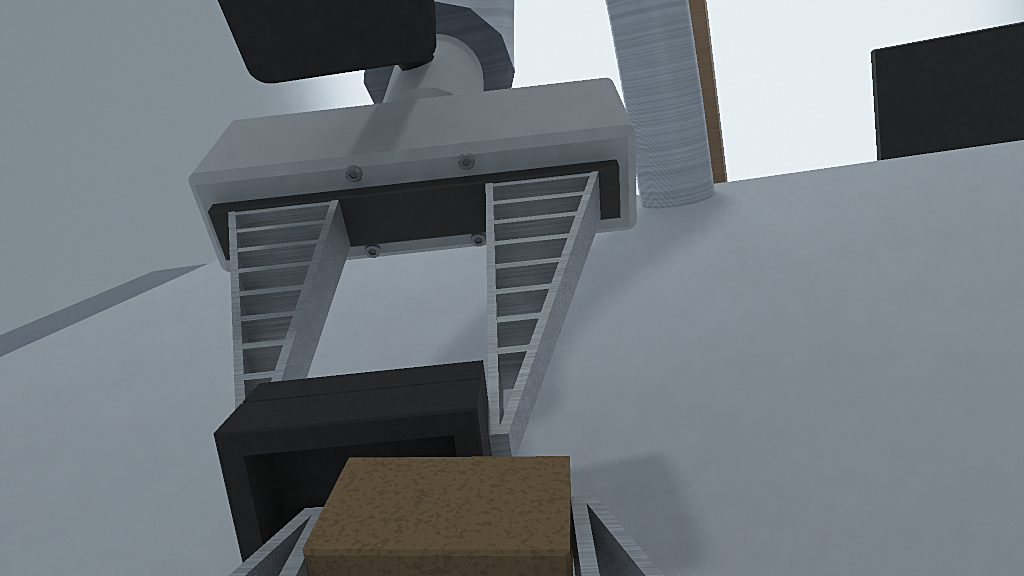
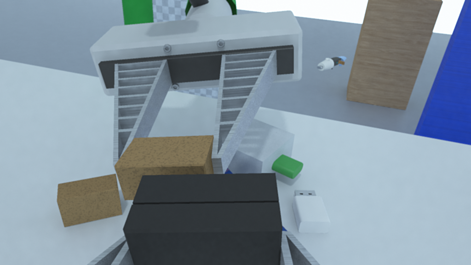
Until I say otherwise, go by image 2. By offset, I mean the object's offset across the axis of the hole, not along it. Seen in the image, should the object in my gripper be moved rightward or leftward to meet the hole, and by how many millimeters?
Rightward, 18.6 mm
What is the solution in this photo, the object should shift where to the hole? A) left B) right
B
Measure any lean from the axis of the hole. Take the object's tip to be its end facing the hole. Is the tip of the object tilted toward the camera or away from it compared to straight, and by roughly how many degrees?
Toward the camera, 4°
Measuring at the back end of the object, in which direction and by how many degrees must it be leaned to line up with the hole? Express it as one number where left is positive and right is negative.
+5°
